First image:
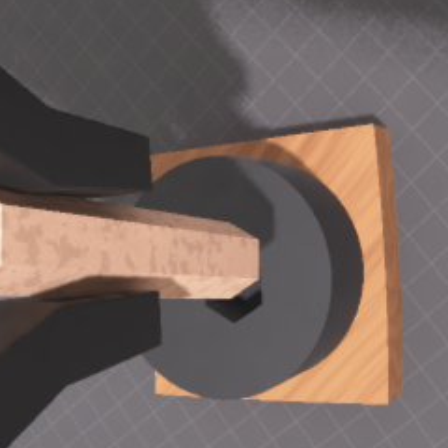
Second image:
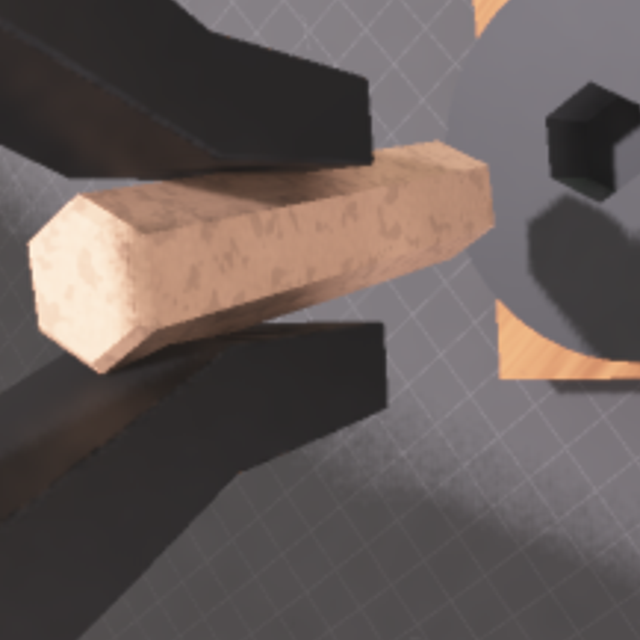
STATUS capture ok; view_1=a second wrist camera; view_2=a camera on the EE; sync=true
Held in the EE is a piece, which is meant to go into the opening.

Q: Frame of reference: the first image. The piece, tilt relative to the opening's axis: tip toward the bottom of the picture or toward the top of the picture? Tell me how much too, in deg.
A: 6 degrees down
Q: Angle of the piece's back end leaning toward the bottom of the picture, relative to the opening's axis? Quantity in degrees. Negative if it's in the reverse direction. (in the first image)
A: -6
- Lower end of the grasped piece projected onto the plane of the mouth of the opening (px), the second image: [524, 197]
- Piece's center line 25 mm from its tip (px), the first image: [152, 254]
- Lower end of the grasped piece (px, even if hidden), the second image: [448, 198]
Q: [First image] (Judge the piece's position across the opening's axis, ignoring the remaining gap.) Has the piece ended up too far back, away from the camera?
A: No
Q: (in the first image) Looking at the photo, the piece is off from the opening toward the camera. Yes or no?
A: Yes
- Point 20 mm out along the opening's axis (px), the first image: [185, 295]
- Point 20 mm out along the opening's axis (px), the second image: [530, 136]
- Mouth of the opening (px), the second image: [595, 142]
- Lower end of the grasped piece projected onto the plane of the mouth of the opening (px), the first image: [277, 254]
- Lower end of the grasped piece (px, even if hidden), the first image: [232, 260]
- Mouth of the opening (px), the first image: [232, 286]
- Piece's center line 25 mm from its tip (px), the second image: [342, 224]
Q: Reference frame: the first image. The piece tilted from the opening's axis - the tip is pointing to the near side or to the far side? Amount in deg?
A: 2 degrees to the near side
